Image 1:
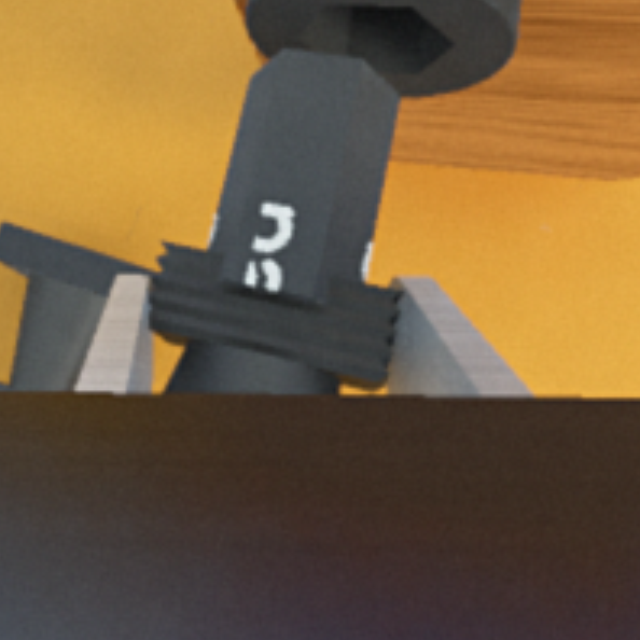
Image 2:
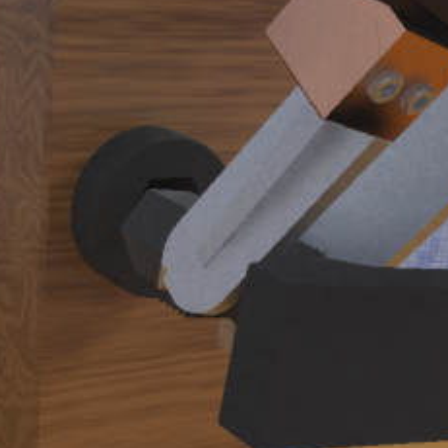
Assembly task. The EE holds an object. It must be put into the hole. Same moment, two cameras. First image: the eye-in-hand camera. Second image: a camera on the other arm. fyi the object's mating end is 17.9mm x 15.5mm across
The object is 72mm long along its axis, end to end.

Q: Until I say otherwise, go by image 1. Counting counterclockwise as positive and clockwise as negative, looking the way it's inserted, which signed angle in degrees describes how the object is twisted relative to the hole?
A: -6°
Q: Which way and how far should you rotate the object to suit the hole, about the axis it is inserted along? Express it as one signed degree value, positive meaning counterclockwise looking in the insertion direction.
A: +6°
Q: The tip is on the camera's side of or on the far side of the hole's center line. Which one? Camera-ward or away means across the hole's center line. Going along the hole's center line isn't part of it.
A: far side
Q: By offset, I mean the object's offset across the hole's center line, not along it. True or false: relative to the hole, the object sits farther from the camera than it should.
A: True
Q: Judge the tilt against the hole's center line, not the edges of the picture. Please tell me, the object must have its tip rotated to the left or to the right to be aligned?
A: To the left.
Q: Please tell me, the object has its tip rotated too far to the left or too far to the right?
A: Too far to the right.
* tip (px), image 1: (324, 82)
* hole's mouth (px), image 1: (374, 41)
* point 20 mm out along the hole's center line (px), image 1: (349, 200)
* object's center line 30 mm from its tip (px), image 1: (269, 329)
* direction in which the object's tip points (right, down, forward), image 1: [0.25, -0.93, 0.28]
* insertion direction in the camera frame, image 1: [0.21, -0.93, 0.30]
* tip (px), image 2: (161, 230)
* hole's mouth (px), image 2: (168, 219)
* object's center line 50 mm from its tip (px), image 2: (317, 318)
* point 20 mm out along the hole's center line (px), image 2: (227, 248)
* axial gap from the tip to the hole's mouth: 6 mm
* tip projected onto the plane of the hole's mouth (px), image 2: (145, 222)
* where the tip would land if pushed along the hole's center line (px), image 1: (331, 41)
